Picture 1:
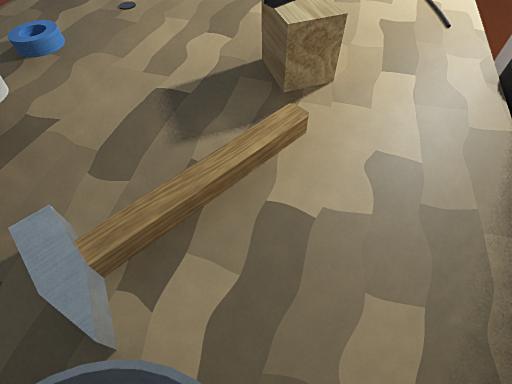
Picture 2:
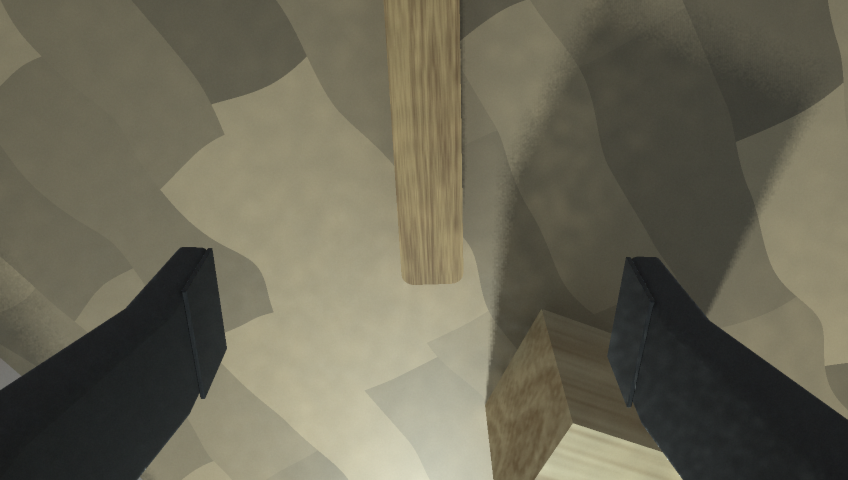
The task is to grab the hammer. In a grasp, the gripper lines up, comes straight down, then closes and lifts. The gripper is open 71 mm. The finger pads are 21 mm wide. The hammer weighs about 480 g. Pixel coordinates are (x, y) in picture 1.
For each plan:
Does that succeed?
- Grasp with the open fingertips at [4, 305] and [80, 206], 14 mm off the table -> Yes.
